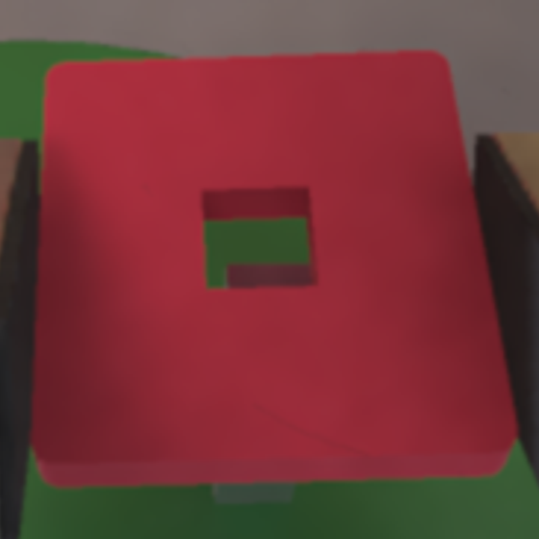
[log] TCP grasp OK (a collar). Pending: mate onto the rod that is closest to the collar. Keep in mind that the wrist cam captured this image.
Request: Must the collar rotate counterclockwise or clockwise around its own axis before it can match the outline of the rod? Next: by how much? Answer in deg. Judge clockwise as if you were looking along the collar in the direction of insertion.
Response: 0.2° counterclockwise
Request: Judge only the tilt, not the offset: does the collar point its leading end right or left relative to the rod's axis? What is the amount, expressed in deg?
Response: 2.3° right
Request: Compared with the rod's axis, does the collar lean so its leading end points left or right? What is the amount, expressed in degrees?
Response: 2.3° right
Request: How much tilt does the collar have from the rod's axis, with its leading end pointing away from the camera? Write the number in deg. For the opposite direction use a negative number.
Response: -0.2
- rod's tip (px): x=276, y=307
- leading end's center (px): x=257, y=266
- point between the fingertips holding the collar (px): x=255, y=229
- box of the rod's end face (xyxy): [226, 262, 329, 354]
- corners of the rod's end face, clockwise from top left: x=226, y=264, x=319, y=262, x=329, y=352, x=231, y=354
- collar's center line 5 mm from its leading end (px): x=258, y=240
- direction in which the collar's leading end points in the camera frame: [0.05, 0.63, 0.78]
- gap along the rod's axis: 7 mm
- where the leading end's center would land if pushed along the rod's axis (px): x=252, y=301
